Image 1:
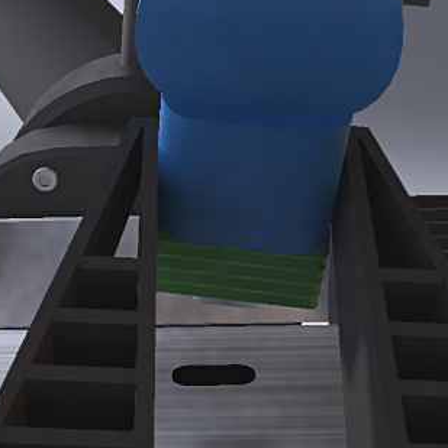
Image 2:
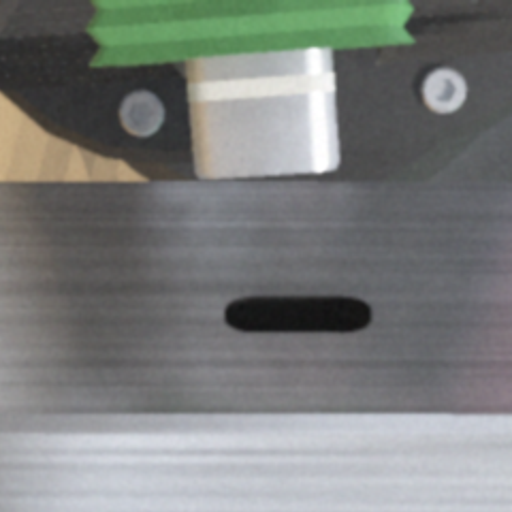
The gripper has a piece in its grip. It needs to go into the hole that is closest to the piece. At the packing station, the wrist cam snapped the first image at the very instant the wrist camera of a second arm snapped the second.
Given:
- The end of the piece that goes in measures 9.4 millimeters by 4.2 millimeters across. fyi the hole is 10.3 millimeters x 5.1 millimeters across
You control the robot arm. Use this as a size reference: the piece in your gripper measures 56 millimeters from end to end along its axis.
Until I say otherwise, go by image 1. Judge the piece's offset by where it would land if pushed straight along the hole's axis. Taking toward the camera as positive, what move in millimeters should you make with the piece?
0.7 mm
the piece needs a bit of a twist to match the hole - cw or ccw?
ccw
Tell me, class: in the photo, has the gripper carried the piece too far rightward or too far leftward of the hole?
It has carried it too far rightward.
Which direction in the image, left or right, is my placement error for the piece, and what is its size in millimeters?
Right, 2.0 mm
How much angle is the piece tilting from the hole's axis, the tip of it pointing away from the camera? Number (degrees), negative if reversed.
24
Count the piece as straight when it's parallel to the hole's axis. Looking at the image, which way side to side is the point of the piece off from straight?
Left
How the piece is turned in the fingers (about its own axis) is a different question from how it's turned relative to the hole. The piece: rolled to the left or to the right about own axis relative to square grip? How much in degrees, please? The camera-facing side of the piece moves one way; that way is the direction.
5° left
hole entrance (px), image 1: [213, 375]
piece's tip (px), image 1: [229, 293]
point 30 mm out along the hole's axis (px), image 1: [211, 147]
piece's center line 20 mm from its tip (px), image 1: [245, 177]
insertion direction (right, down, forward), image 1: [0.04, 0.91, 0.41]
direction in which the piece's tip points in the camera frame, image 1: [-0.03, 0.66, 0.75]
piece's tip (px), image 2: [267, 173]
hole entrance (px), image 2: [298, 314]
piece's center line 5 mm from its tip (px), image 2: [261, 95]
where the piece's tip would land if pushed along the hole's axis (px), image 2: [269, 318]
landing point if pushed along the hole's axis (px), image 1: [229, 372]
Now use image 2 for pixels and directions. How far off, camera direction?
0.6 mm too close to the camera.
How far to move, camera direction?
0.6 mm away from the camera.
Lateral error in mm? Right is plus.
-2.0 mm
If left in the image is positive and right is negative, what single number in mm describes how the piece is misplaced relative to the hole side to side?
+2.0 mm
